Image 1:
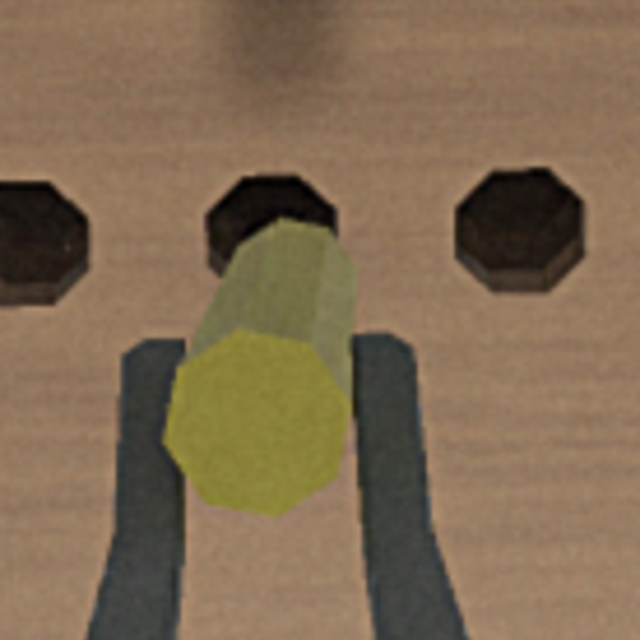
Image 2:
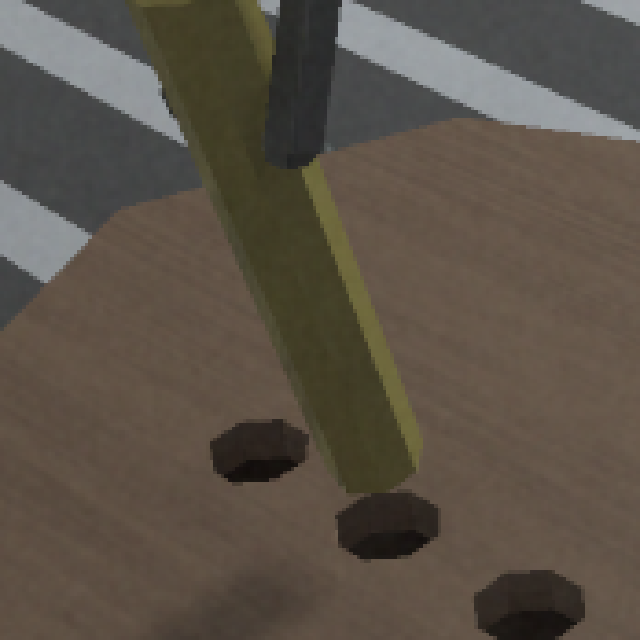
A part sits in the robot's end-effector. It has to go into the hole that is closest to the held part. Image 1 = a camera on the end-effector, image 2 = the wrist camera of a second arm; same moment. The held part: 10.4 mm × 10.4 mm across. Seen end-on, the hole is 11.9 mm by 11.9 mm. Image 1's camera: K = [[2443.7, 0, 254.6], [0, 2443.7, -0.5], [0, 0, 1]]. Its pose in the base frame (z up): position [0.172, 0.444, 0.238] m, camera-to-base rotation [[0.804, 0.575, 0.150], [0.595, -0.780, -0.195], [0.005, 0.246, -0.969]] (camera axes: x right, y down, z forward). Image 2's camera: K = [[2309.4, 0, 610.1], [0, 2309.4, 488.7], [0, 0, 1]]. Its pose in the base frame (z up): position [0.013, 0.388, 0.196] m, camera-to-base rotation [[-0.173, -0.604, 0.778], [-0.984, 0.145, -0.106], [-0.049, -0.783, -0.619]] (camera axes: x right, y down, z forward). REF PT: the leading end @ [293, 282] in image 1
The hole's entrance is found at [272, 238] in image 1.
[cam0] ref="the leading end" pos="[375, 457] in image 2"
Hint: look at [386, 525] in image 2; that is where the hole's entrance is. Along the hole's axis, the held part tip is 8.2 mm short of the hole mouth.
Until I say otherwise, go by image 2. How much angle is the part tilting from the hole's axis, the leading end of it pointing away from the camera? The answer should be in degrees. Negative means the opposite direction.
10.9
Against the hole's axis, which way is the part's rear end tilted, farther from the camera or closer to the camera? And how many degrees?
Closer, 10.9°
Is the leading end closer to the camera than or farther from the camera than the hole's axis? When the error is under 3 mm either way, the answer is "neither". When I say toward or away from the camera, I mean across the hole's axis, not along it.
neither
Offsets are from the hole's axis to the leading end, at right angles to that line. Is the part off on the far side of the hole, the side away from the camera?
Yes
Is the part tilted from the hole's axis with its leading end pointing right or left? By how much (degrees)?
Right, 9.4°
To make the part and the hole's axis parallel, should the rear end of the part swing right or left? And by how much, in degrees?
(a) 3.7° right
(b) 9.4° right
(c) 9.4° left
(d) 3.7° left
b
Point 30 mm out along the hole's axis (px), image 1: [276, 369]
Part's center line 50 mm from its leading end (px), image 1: [270, 373]
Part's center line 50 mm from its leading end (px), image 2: [242, 124]
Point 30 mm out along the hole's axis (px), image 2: [355, 304]
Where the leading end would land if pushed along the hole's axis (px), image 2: [383, 514]
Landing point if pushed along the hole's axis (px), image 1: [291, 249]
